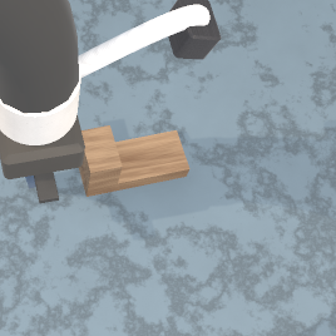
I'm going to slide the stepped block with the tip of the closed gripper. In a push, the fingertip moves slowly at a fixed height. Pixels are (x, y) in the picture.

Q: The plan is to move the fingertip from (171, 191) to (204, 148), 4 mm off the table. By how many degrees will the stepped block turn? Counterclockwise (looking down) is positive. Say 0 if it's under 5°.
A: 15
